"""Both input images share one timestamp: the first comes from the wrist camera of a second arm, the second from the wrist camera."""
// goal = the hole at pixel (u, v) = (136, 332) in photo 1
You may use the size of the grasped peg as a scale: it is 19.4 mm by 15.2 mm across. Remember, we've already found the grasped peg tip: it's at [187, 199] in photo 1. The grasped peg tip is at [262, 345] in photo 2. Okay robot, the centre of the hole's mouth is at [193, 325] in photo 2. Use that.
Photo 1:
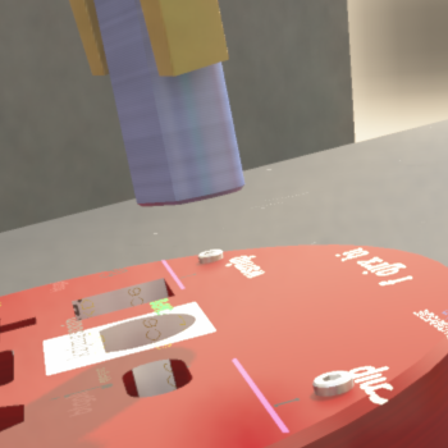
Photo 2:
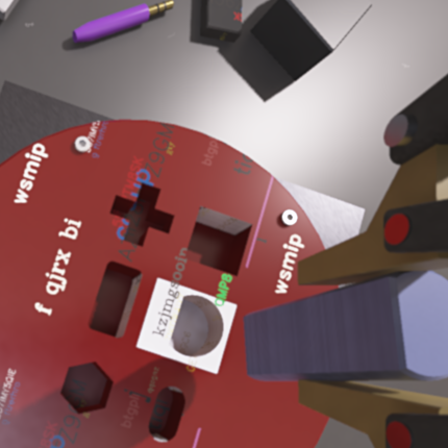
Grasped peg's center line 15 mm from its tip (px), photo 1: [168, 107]
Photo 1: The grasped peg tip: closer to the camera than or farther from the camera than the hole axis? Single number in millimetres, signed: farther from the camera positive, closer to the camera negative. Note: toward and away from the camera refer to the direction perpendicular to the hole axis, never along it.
-2.0
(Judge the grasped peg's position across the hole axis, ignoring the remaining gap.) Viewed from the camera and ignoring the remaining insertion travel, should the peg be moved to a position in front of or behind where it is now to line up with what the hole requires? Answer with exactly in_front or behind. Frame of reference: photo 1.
behind
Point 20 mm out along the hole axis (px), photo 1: [107, 217]
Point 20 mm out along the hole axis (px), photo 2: [221, 320]
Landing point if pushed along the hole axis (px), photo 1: [214, 316]
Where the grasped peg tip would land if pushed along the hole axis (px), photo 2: [228, 347]
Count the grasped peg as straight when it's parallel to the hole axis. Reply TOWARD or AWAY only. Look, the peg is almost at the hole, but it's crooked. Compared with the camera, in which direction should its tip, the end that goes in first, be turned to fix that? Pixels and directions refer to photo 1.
AWAY
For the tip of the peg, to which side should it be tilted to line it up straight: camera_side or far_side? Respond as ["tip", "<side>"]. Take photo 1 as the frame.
["tip", "far_side"]
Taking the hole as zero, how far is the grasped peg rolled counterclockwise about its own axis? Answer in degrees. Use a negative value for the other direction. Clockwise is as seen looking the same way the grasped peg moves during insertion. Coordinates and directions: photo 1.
18
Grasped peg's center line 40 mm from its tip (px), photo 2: [394, 327]
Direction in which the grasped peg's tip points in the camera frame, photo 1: [0.19, 0.97, 0.18]
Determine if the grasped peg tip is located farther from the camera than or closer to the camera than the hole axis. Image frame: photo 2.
Farther
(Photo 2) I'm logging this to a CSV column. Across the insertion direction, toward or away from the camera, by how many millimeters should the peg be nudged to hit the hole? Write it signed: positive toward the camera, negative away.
10.7
